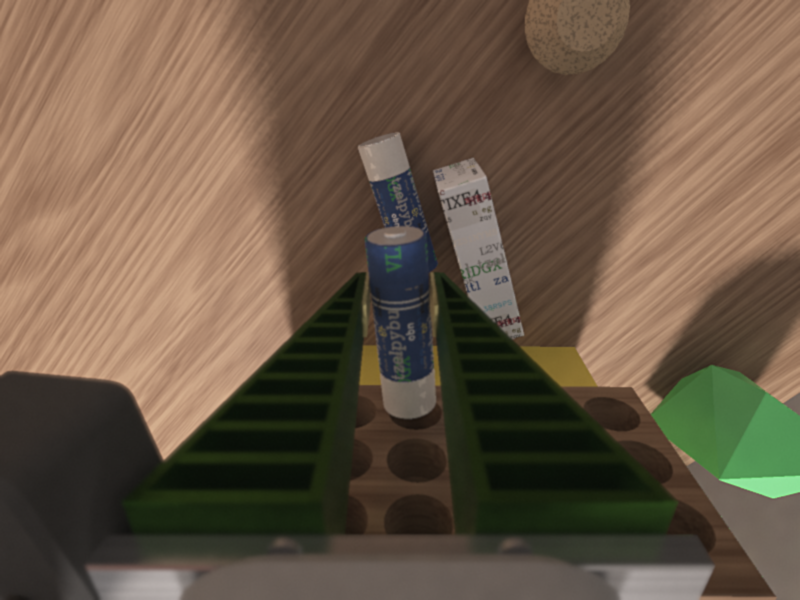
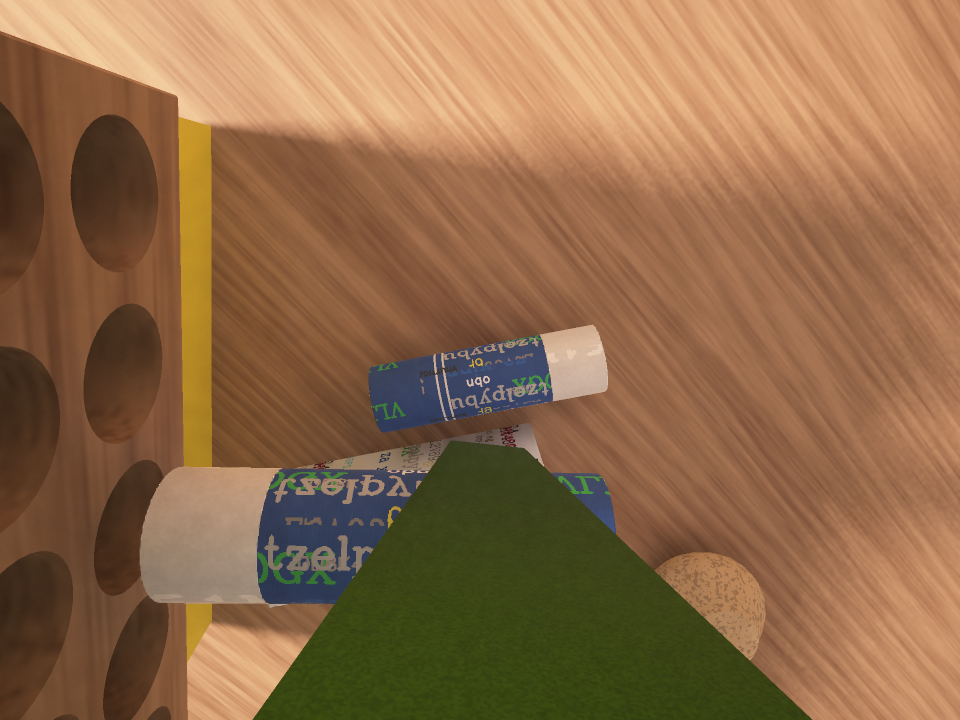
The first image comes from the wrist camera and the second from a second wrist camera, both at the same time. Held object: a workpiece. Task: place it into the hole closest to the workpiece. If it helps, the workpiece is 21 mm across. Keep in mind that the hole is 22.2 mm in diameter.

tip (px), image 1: (409, 402)
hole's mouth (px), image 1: (415, 411)
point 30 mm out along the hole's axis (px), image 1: (416, 350)
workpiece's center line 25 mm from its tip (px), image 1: (405, 348)
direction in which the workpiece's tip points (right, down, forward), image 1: [0.08, 0.90, 0.43]
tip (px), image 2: (172, 532)
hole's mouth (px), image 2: (133, 525)
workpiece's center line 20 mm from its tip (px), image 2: (297, 533)
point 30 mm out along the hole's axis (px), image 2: (312, 540)
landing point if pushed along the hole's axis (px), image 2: (117, 527)
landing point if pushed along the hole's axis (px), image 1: (409, 419)
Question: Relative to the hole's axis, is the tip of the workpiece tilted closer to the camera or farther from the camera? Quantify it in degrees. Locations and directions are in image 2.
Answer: 2 degrees farther
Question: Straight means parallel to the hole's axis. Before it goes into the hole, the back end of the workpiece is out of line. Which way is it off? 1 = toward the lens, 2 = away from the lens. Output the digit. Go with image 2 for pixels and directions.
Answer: 1
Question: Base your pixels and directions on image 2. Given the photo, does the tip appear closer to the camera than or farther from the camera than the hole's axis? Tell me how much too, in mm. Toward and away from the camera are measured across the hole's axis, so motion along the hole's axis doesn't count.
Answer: 5.2 mm closer
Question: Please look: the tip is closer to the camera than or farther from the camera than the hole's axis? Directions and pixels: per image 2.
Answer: closer
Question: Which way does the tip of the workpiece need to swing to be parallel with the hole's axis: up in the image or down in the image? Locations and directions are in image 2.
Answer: up
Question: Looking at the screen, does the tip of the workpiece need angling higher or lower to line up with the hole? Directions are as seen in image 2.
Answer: Higher
